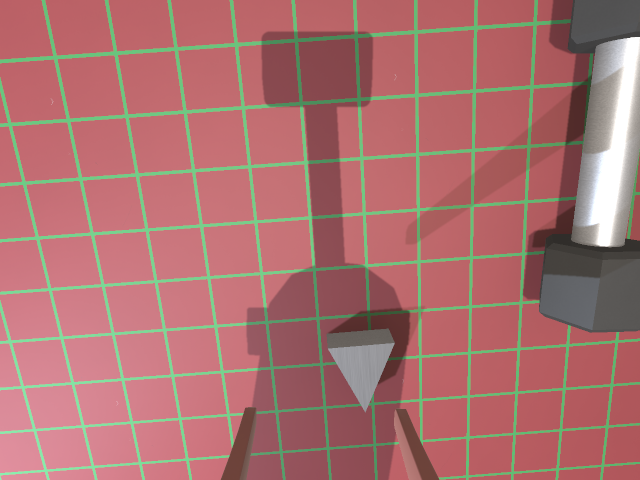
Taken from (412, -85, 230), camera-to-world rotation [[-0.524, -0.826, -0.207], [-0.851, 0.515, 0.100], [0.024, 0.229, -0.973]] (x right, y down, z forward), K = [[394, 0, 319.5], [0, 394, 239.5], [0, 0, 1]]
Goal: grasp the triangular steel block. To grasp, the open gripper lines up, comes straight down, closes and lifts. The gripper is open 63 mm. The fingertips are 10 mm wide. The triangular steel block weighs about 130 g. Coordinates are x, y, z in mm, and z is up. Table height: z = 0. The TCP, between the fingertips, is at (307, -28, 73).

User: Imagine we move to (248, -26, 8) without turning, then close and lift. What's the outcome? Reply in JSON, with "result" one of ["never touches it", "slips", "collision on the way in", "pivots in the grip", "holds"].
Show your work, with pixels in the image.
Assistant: Open fingertips: (318, 416) and (414, 417)
Their height above the table: 8 mm
Way in: clear.
Between the pads: nothing. They close 7 mm to the side of it.
Answer: {"result": "never touches it"}

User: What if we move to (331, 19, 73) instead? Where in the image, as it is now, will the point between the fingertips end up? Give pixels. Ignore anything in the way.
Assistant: (210, 425)

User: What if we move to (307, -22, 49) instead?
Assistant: (314, 389)
